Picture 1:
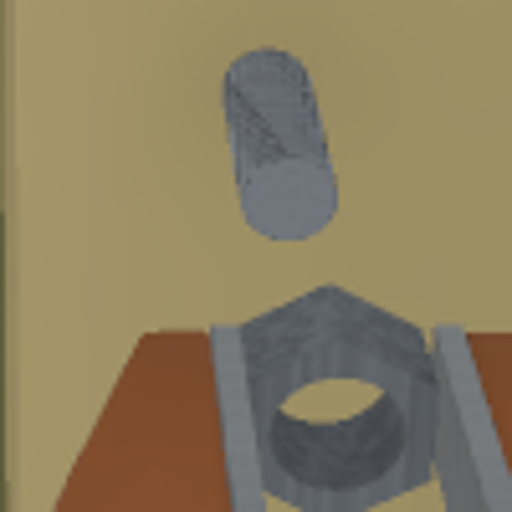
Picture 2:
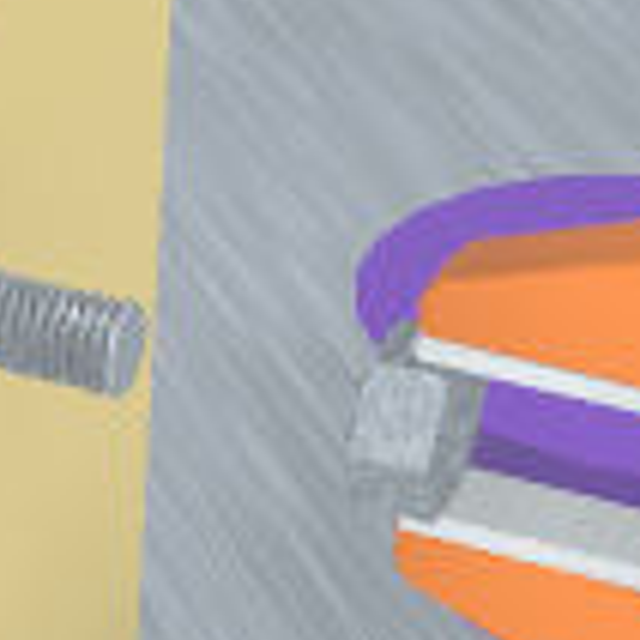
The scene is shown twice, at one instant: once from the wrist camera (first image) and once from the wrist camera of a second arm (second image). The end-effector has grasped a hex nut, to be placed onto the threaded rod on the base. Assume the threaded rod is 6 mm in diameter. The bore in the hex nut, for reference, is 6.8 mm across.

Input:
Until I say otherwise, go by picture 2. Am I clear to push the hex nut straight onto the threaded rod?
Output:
Yes. It's lined up and straight, so push it straight on.
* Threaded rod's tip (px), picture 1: (289, 201)
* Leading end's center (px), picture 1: (324, 369)
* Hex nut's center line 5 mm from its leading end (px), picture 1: (337, 433)
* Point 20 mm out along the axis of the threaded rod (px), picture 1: (336, 427)
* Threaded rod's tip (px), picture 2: (129, 351)
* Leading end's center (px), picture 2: (373, 411)
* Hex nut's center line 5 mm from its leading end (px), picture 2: (455, 431)
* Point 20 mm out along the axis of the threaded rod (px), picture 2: (447, 429)
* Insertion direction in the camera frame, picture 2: [-0.92, -0.25, 0.29]
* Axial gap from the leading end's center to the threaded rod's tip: 15.5 mm
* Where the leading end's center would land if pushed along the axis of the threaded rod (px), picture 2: (129, 351)
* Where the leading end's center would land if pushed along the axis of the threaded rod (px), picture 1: (289, 201)
